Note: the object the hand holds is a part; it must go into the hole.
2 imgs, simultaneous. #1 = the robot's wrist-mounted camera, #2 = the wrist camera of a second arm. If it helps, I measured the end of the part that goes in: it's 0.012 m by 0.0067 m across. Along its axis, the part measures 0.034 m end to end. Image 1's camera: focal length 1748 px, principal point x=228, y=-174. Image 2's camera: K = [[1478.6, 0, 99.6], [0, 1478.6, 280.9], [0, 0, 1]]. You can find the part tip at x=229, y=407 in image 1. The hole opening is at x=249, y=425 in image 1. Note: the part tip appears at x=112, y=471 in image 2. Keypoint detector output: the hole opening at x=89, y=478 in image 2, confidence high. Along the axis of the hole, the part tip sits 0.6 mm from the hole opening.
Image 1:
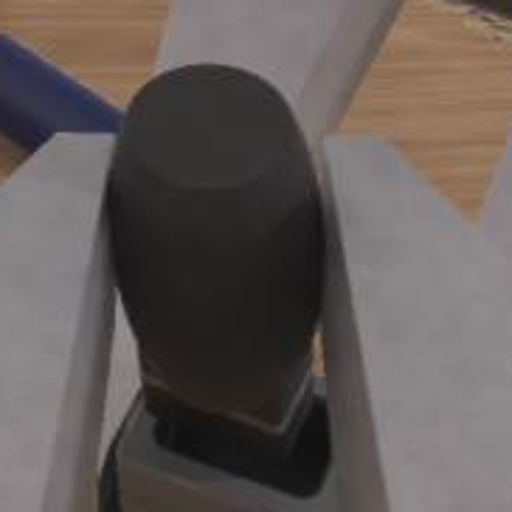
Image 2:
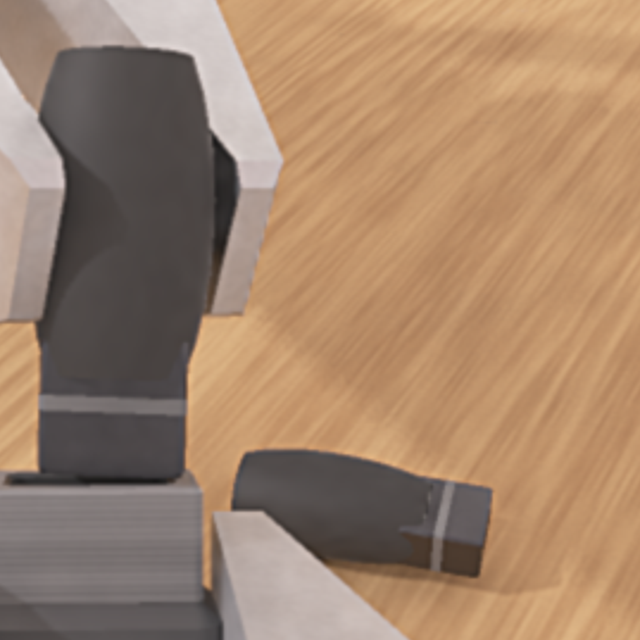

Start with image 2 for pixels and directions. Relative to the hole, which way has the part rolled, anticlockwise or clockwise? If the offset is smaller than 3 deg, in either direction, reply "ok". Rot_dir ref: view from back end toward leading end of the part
clockwise

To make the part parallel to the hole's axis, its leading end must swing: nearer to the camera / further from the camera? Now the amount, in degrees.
0 deg

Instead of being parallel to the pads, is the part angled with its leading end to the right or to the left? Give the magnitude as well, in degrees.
left, 3 deg

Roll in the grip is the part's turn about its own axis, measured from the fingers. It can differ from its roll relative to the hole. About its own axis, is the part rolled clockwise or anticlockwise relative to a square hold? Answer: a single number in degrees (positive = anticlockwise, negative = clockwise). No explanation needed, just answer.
-25

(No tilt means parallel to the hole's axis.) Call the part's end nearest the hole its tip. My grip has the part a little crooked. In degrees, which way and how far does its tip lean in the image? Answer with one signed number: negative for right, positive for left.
2°
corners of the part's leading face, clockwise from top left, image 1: x=183, y=348, x=312, y=400, x=279, y=469, x=146, y=414
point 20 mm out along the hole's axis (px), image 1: x=251, y=275
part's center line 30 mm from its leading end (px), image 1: x=211, y=163
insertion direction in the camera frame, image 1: [0.00, 0.75, 0.66]
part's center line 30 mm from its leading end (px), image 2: x=123, y=105
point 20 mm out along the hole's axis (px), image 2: x=87, y=235
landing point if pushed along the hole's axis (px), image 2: x=112, y=479
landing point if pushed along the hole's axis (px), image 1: x=229, y=411

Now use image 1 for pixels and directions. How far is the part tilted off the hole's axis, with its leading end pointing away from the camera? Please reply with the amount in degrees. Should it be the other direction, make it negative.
-1

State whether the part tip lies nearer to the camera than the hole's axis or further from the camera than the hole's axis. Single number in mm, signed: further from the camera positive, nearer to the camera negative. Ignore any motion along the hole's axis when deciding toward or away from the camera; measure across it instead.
+1.2

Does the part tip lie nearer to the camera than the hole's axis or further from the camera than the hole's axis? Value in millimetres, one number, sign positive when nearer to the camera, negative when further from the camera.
-1.2
